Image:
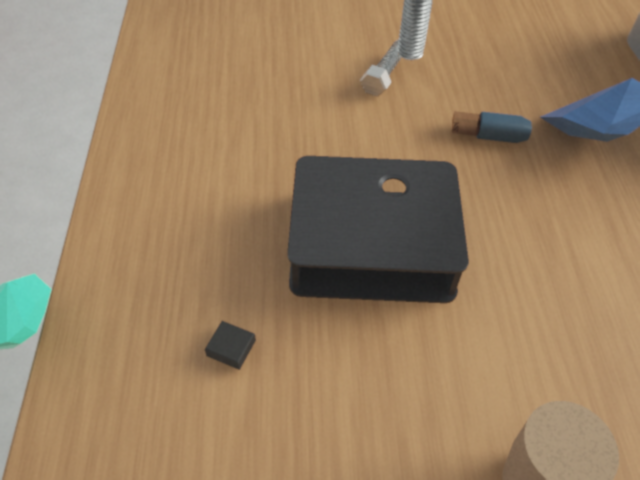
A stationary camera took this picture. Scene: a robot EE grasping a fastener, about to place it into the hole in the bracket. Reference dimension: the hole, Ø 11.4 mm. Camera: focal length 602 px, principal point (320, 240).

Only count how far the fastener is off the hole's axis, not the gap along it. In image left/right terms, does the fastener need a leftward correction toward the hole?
No
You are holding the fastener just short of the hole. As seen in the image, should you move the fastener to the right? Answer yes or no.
Yes
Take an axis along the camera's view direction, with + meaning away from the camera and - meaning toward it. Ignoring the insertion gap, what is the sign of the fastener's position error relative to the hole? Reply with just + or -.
-
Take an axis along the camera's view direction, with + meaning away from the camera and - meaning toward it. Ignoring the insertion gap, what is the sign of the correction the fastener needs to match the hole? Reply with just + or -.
+
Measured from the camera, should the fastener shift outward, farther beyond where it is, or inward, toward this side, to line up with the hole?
Outward
